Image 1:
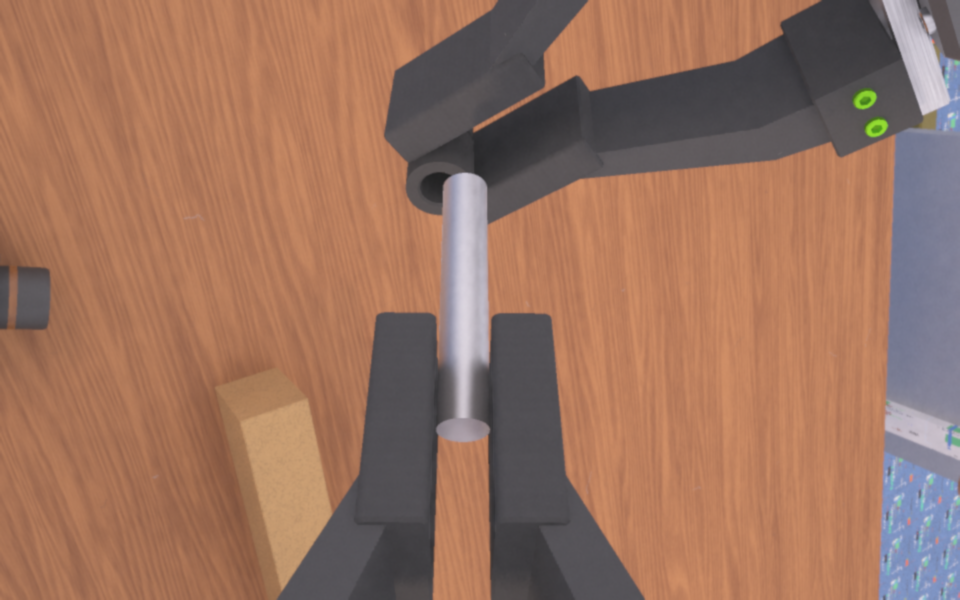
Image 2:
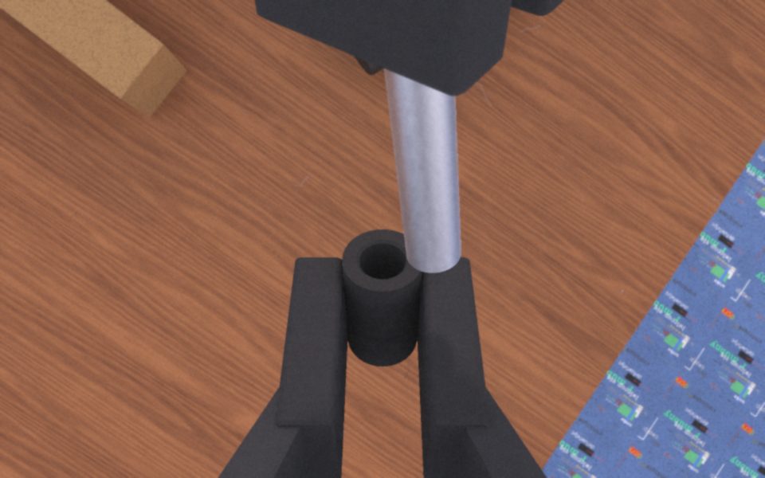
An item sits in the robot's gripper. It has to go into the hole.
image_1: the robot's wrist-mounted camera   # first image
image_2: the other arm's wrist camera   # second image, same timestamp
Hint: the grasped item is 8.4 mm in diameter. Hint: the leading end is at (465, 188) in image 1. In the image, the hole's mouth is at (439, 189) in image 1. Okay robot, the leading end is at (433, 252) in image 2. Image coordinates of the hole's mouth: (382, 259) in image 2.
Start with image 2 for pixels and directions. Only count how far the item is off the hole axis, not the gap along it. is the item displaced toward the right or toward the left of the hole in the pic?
toward the right
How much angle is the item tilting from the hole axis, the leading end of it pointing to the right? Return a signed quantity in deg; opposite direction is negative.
+6.5
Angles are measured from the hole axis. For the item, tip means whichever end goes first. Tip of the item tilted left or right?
Right
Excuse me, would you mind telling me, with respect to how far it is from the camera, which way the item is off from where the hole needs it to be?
Too near the camera
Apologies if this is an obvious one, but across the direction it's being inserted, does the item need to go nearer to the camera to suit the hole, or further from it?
further
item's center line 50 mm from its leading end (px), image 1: (463, 422)
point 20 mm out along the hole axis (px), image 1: (437, 252)
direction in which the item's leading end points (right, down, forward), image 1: [0.00, -0.82, 0.58]
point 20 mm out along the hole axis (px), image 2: (382, 180)
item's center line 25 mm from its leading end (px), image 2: (422, 114)
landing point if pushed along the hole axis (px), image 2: (428, 314)
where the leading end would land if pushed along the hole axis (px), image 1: (465, 137)
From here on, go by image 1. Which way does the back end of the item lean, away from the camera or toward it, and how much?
Away from the camera, 7.8 degrees.
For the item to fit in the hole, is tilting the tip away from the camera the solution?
Yes
